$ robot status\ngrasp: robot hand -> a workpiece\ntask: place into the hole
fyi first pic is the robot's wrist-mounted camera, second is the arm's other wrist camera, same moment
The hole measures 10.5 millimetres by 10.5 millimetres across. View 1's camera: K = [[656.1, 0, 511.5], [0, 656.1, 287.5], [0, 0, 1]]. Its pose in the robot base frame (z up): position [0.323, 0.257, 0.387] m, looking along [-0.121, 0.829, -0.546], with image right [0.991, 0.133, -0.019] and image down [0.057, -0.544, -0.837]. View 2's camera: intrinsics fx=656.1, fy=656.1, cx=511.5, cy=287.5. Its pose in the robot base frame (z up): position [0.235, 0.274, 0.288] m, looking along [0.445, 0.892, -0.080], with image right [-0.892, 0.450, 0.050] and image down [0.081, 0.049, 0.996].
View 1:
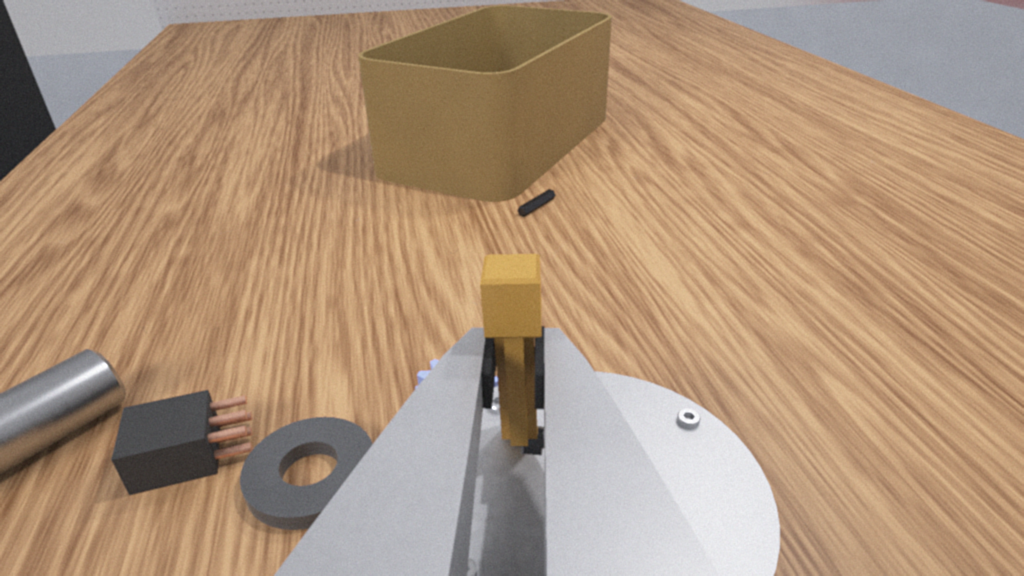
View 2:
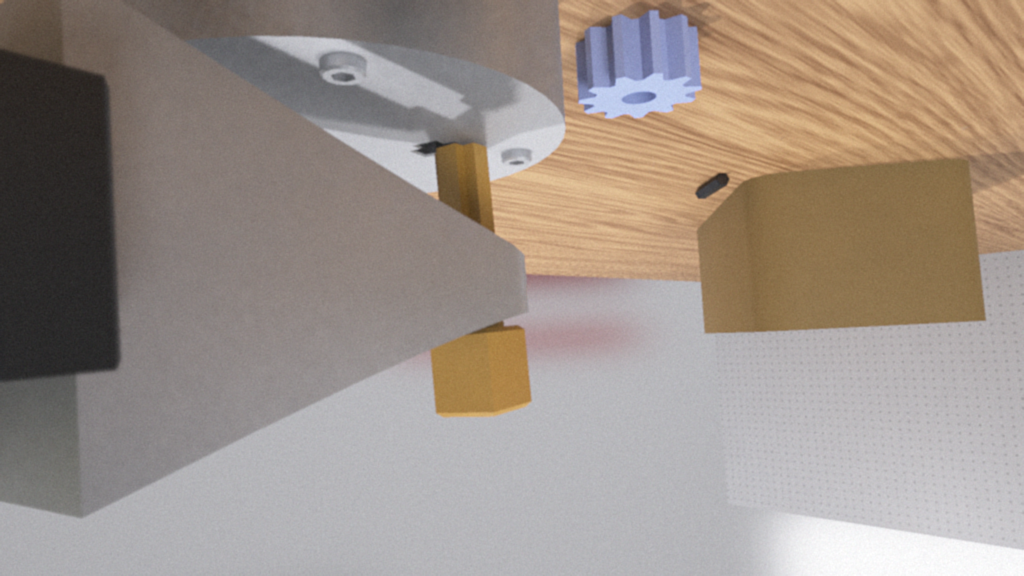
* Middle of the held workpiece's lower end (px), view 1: [519, 433]
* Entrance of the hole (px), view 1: [533, 439]
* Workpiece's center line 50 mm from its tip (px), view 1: [511, 284]
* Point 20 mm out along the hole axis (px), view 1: [533, 387]
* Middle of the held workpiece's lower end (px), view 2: [460, 150]
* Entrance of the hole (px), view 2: [439, 149]
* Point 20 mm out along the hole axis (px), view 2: [443, 242]
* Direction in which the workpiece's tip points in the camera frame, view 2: [-0.10, -0.99, 0.06]
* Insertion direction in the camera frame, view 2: [-0.05, -1.00, 0.08]
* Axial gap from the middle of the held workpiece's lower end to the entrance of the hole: 0 mm
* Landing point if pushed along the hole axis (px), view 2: [460, 148]
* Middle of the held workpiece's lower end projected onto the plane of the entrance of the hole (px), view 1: [519, 434]
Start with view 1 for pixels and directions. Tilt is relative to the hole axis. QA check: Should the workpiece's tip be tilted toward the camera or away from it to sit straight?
The tip should be tilted 2° away from the camera.
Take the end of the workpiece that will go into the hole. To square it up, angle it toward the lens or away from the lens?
Away from the lens
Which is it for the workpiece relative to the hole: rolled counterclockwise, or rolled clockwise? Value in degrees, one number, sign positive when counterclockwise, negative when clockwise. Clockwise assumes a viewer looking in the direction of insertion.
5
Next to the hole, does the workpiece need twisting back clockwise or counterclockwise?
clockwise
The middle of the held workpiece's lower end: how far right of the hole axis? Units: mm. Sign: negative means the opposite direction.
-4
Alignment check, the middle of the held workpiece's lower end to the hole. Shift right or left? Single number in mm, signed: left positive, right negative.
-4
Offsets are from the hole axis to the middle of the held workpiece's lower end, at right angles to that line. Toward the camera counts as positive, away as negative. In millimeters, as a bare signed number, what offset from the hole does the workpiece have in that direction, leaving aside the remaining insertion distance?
-2
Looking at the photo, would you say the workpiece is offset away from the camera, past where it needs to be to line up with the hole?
Yes
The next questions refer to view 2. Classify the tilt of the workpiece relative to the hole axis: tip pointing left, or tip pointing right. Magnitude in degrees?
Left, 3°
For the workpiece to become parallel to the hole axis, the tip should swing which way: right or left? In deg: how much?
Right, 3°
